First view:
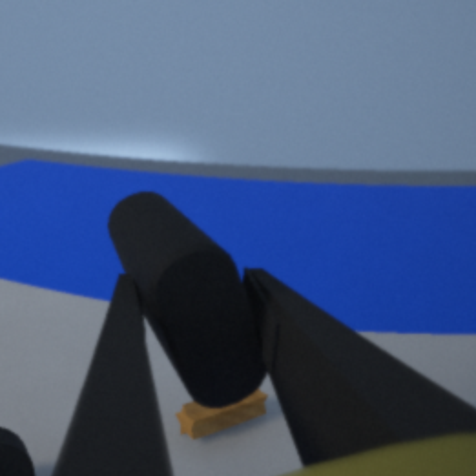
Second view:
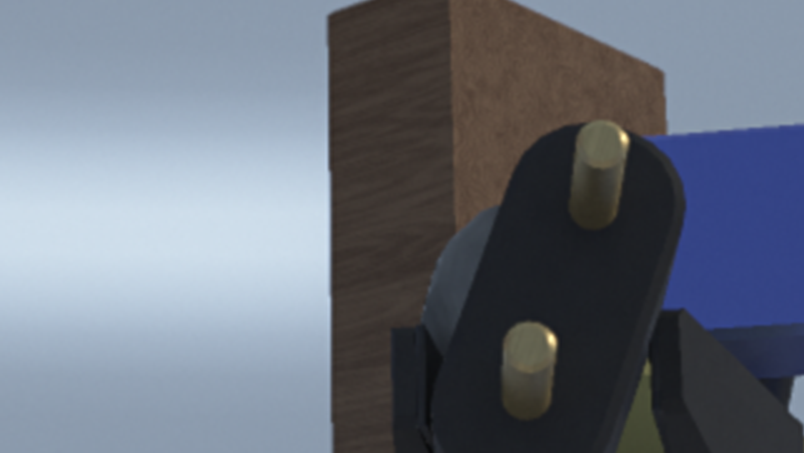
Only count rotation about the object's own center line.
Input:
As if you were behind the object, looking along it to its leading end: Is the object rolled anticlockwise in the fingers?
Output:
Yes
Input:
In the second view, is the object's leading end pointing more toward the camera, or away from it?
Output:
Toward
